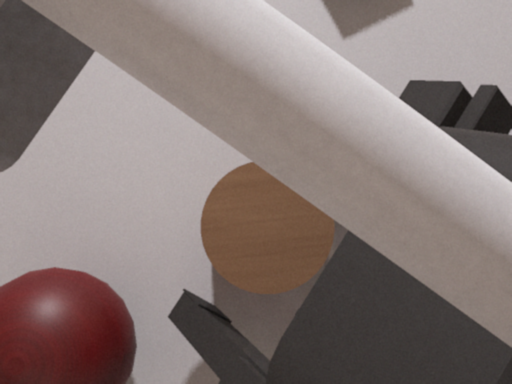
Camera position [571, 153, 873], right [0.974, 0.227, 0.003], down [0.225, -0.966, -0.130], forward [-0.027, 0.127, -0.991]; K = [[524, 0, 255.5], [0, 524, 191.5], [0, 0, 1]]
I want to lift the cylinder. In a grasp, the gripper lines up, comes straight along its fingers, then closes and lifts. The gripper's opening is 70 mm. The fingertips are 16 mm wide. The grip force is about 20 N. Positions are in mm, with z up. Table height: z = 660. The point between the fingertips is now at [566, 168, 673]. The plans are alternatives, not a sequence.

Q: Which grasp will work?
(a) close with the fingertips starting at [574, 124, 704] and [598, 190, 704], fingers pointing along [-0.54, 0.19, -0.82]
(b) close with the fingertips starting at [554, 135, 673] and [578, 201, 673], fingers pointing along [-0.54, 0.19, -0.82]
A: (b)
